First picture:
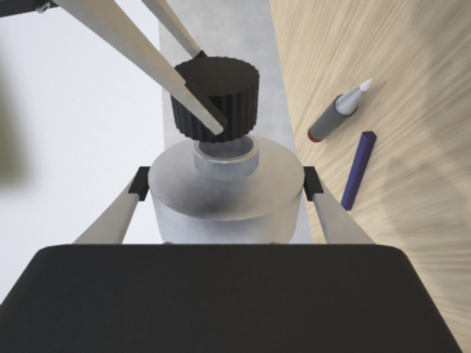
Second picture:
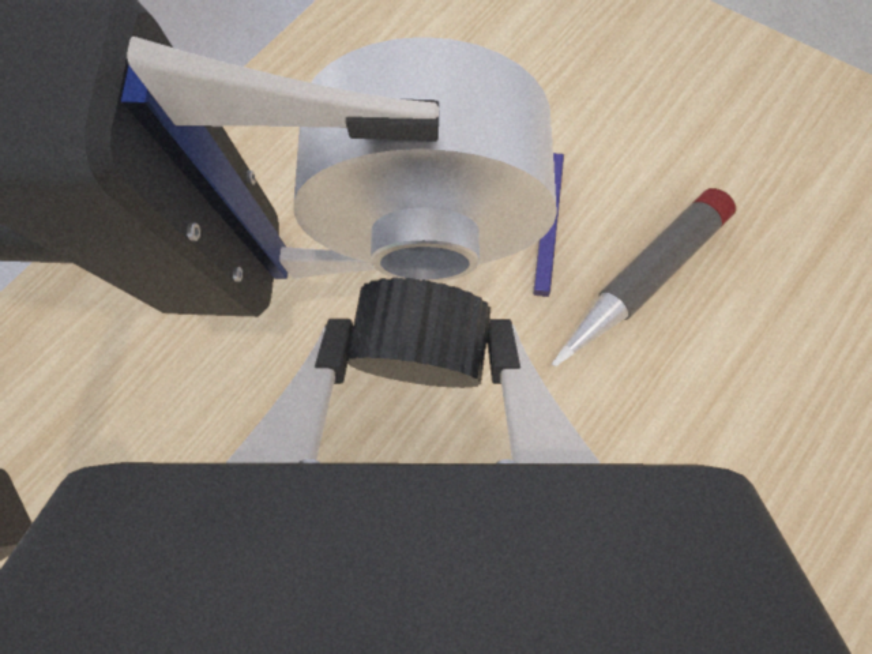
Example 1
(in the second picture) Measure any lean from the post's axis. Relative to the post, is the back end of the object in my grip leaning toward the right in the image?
No
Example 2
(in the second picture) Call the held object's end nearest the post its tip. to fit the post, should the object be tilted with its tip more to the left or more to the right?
left
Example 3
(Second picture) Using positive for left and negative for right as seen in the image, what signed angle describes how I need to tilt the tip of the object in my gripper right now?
9°
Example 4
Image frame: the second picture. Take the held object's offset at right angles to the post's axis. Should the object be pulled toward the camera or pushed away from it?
pushed
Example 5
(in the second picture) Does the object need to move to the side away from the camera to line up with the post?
Yes
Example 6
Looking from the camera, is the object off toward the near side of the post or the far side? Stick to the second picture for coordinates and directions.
Near side
